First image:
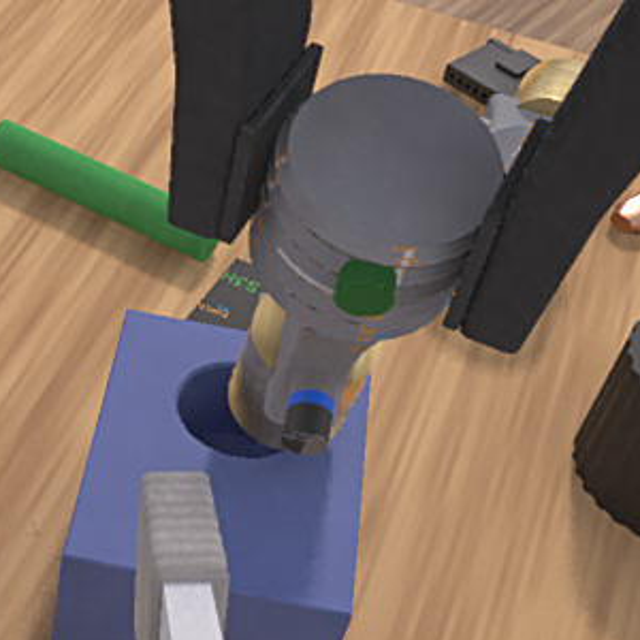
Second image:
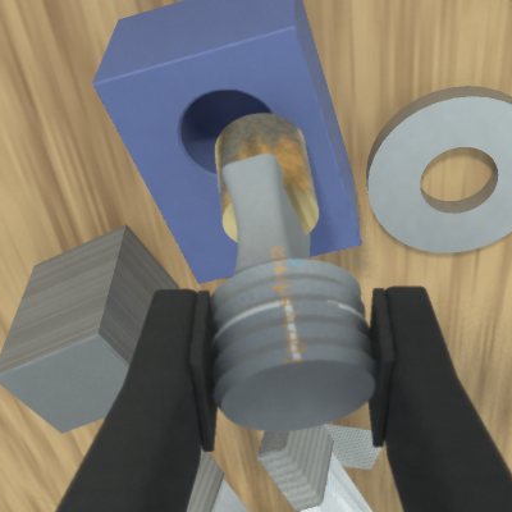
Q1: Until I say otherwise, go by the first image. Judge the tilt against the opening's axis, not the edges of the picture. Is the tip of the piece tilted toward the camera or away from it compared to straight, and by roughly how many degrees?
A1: Away from the camera, 15.1°
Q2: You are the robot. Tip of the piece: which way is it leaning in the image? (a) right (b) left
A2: b
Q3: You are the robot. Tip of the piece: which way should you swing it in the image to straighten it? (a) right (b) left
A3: a
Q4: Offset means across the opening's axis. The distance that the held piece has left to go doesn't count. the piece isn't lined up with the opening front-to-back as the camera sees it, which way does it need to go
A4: back, away from the camera
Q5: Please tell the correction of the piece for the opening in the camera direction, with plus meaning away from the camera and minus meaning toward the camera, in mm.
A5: +0.8 mm
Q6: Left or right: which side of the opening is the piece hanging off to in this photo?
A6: right
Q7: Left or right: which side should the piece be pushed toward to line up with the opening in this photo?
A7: left
